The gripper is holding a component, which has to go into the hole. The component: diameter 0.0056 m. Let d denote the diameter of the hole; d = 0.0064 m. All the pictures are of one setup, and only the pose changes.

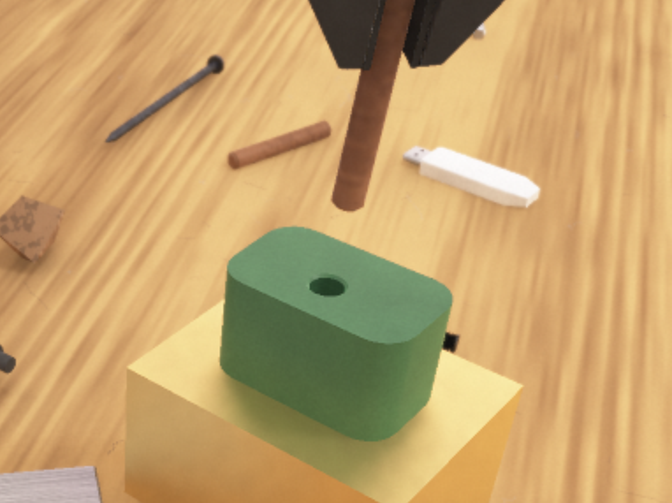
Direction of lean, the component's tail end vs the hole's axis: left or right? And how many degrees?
right, 4°
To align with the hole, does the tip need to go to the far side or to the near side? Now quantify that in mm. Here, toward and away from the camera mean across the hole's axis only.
far side, 3.5 mm
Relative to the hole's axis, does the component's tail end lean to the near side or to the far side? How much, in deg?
far side, 5°
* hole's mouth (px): (327, 284)

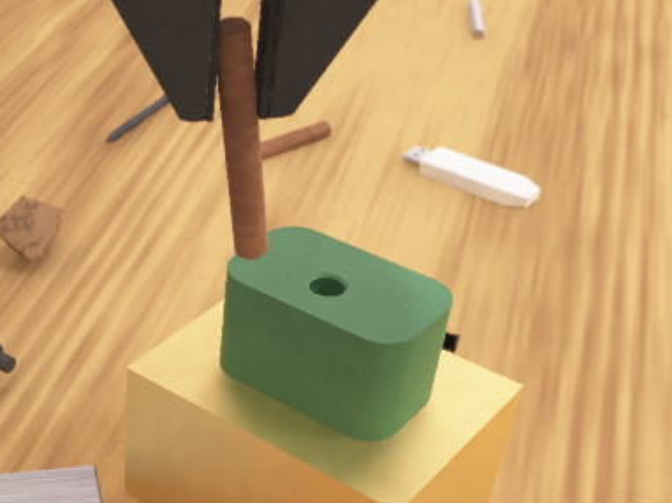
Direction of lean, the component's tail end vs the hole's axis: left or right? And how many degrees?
left, 9°
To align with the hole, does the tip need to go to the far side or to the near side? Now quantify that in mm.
far side, 15.4 mm
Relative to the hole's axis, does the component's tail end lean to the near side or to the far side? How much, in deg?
near side, 2°
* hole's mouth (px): (327, 284)

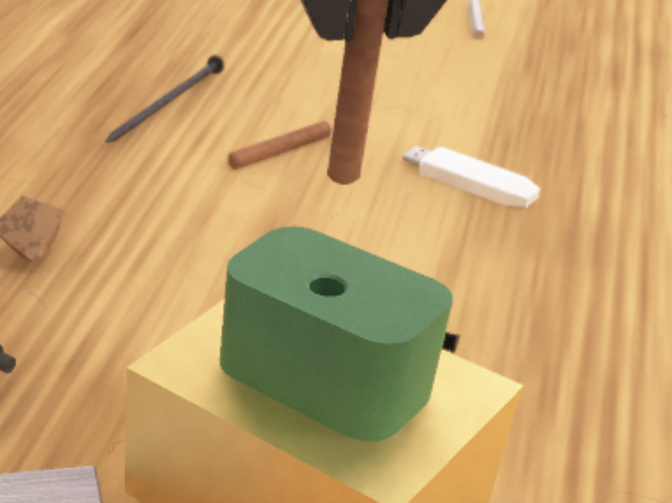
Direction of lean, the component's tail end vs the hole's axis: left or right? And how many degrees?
0°
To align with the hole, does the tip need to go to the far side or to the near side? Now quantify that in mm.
0.0 mm
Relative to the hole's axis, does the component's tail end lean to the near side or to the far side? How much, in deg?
0°
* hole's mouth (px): (327, 284)

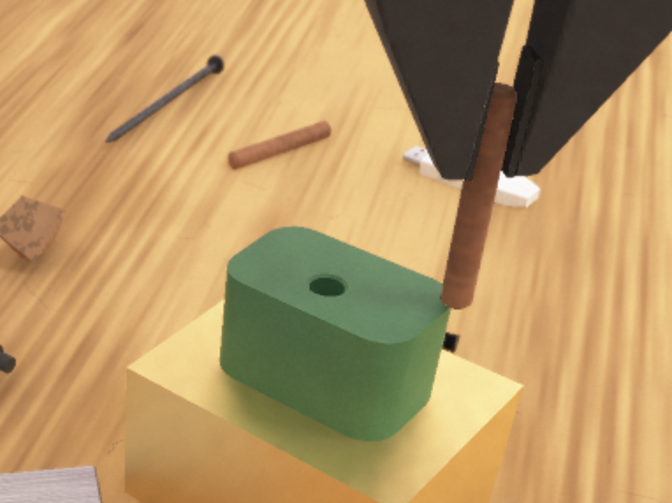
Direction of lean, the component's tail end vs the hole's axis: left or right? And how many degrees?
left, 1°
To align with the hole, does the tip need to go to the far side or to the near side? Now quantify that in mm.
0.0 mm
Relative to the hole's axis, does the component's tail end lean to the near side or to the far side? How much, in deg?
far side, 3°
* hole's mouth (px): (327, 284)

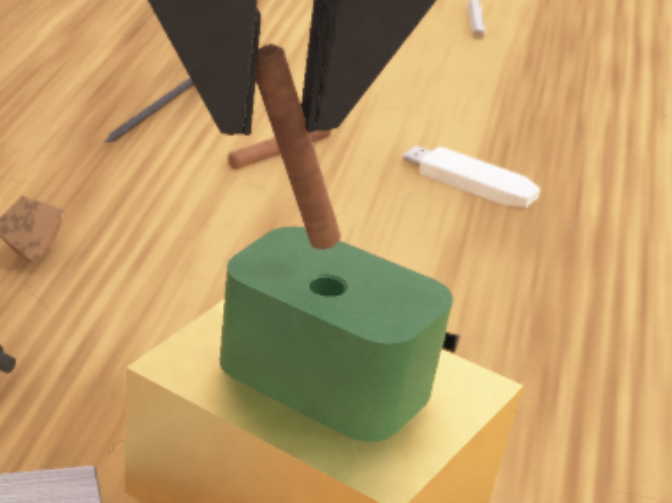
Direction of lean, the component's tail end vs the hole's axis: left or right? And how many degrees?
left, 20°
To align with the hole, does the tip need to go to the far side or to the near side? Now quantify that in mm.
near side, 3.7 mm
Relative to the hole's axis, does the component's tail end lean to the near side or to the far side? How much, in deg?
near side, 8°
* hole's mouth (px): (327, 284)

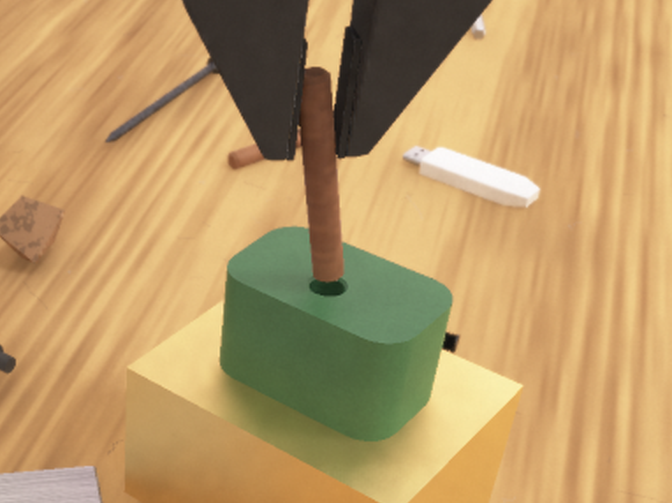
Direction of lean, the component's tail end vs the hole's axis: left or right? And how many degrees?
left, 11°
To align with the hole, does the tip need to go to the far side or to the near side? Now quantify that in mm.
far side, 0.1 mm
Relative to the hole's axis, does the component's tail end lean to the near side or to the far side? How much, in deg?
near side, 3°
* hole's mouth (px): (327, 284)

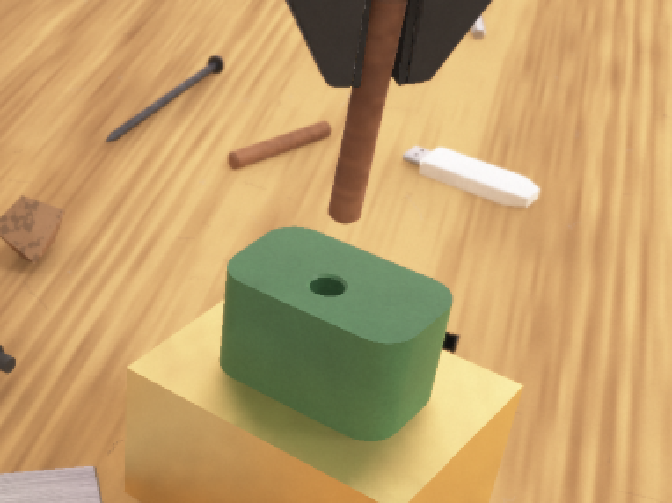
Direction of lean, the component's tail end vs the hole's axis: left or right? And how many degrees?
right, 3°
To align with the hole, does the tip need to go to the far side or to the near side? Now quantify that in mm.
far side, 3.2 mm
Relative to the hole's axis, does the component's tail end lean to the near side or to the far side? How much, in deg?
near side, 2°
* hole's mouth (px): (327, 284)

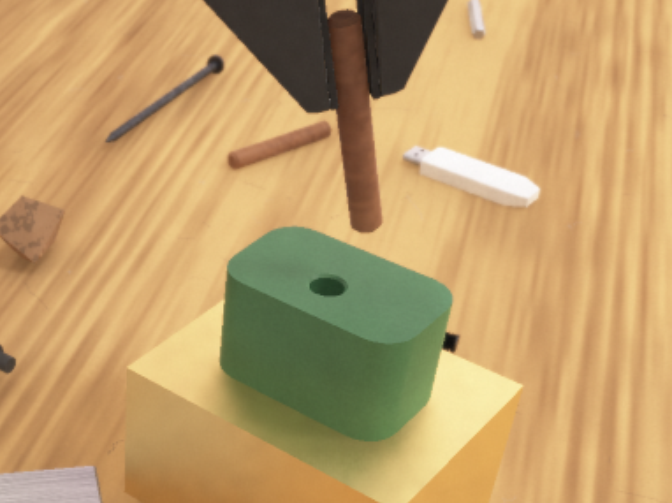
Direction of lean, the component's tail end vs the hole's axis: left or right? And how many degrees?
left, 13°
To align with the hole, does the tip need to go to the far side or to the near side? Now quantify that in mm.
near side, 4.3 mm
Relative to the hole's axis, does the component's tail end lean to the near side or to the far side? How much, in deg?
near side, 4°
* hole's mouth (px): (327, 284)
